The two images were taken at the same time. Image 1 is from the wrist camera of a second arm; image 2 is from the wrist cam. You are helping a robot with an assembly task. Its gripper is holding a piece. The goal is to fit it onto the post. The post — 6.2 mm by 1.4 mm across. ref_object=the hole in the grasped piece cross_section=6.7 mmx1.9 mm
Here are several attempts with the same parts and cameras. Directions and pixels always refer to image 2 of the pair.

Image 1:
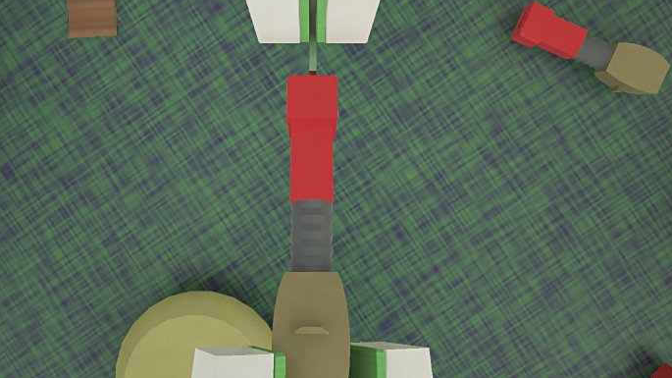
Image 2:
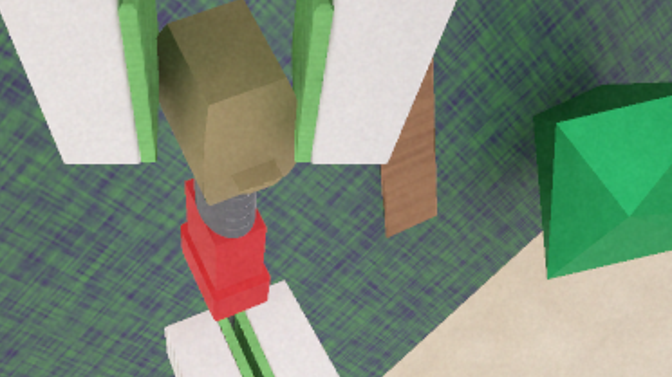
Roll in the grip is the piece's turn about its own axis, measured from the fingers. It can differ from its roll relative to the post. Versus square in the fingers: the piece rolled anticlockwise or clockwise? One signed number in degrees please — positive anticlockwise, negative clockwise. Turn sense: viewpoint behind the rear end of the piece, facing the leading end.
+23
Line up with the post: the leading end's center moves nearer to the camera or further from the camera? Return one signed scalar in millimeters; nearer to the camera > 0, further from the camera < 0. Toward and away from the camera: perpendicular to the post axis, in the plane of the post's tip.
-0.1
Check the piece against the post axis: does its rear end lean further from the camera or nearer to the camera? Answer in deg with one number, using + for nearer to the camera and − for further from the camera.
0
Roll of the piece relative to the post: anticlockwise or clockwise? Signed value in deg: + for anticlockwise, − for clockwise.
0
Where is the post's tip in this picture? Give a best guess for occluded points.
(223,281)
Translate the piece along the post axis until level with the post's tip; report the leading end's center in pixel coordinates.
(224,282)
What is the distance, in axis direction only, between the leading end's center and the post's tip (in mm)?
2.8 mm

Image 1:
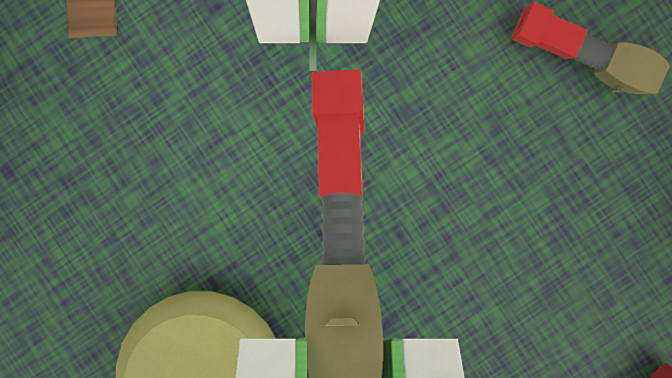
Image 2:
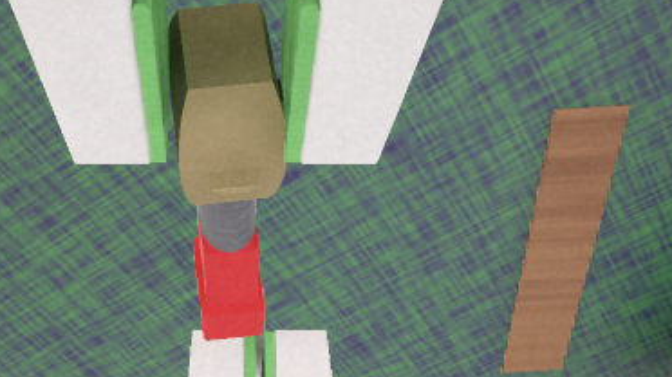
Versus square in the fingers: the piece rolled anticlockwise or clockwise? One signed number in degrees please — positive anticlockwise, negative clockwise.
+7
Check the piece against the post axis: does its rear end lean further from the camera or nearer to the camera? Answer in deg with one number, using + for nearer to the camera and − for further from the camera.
0
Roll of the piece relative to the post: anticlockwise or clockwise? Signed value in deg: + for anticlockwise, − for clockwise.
+7
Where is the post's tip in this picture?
(260,304)
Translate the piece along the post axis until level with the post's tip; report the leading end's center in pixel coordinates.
(228,304)
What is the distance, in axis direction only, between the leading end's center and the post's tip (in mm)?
1.6 mm

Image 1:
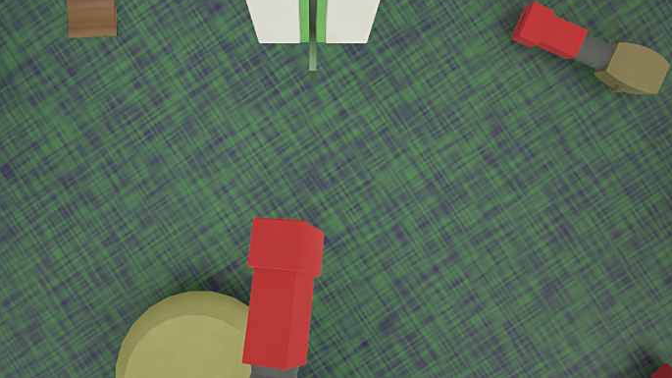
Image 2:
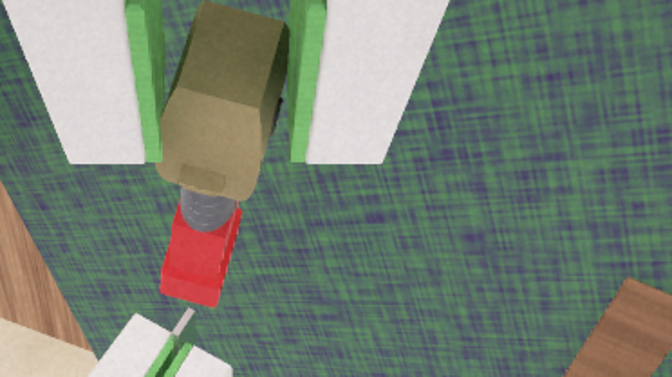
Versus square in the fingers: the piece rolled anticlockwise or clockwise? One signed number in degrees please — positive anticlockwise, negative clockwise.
-15
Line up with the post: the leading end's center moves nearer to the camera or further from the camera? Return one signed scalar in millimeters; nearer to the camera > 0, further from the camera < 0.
-2.0
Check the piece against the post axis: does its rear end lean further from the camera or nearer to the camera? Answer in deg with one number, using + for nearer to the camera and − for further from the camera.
+3
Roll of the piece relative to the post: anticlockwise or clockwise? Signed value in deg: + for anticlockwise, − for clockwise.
+16
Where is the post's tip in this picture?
(183,321)
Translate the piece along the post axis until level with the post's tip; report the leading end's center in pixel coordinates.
(202,330)
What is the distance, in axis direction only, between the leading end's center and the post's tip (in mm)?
29.6 mm

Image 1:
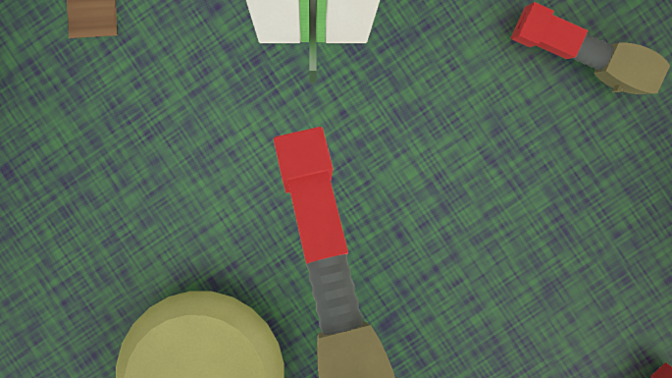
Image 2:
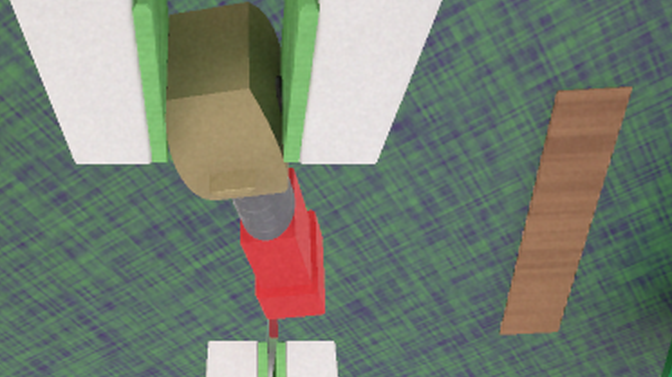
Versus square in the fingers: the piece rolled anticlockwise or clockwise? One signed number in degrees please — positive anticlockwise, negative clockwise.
0
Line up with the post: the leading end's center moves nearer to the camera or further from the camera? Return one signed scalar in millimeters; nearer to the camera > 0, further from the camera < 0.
+2.7
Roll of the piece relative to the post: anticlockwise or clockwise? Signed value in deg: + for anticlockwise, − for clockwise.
0
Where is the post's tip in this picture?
(273,321)
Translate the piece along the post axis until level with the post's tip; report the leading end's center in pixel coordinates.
(289,308)
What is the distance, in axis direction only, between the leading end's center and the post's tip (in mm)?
13.0 mm
